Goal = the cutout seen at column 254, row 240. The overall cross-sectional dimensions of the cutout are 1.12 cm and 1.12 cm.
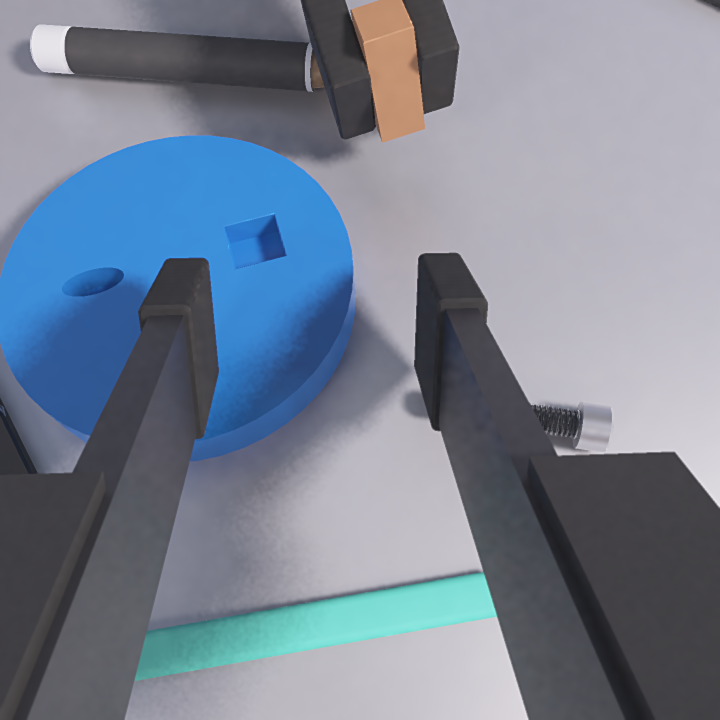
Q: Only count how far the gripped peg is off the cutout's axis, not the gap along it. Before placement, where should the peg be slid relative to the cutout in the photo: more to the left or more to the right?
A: It should be slid more to the left.
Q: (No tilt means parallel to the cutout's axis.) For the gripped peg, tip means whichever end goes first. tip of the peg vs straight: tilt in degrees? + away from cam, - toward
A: -2°
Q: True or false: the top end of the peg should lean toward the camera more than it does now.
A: True
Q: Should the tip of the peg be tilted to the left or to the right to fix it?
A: The tip should be tilted to the left.
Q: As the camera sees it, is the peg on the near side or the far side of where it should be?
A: the far side
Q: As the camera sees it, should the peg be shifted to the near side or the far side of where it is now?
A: the near side
